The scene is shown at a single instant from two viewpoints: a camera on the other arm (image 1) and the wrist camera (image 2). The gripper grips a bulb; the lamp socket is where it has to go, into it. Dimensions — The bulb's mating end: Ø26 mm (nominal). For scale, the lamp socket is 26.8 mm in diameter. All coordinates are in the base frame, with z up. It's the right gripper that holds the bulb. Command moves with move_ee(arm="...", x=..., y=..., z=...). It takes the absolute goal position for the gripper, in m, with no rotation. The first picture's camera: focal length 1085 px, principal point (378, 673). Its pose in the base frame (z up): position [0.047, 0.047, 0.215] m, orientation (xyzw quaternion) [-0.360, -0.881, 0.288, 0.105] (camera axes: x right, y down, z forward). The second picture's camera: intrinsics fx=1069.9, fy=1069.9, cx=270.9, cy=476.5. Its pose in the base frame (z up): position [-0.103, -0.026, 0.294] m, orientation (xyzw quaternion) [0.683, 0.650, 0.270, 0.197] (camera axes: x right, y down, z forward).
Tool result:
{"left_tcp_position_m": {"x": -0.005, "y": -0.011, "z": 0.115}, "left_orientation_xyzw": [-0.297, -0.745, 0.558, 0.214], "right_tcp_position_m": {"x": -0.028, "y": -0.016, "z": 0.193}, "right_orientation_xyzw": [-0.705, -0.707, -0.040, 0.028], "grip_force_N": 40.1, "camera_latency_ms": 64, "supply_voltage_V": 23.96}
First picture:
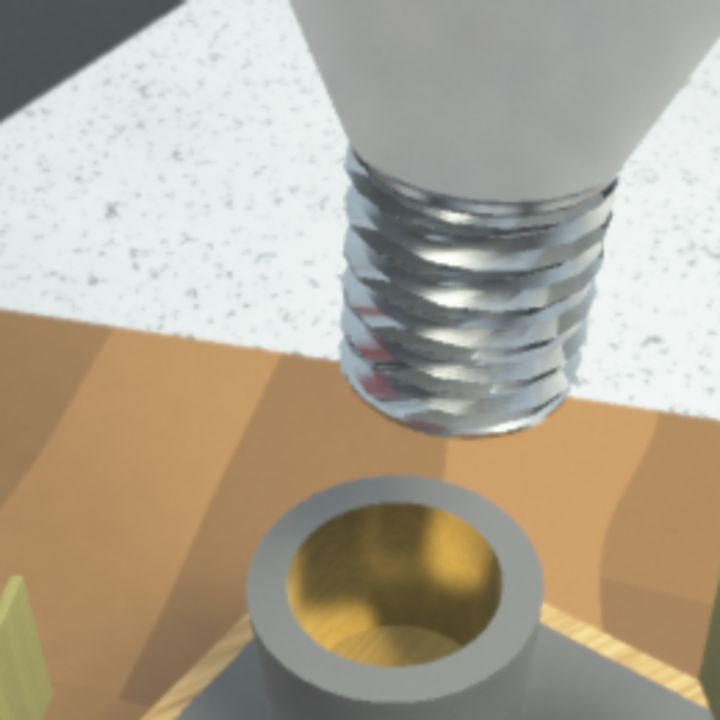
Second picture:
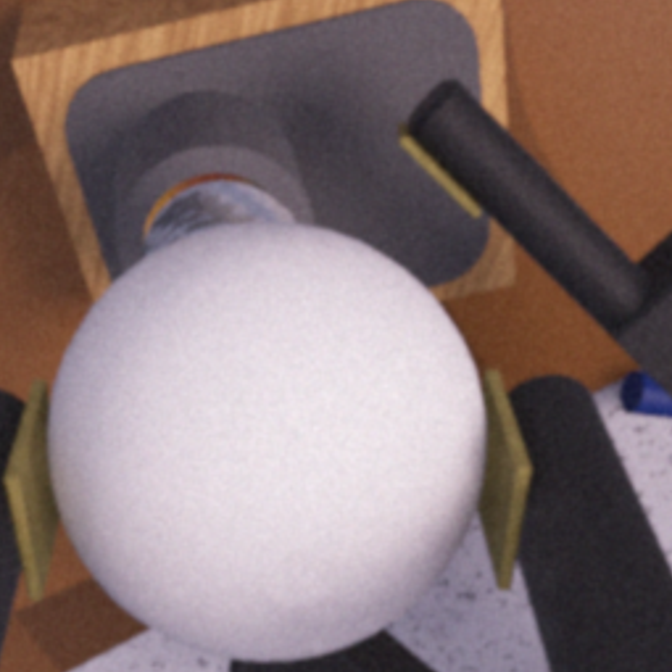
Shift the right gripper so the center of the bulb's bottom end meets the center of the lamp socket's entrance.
move_ee(arm="right", x=-0.017, y=-0.015, z=0.167)
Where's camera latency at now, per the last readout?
64 ms
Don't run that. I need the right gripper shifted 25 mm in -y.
move_ee(arm="right", x=-0.028, y=-0.041, z=0.193)
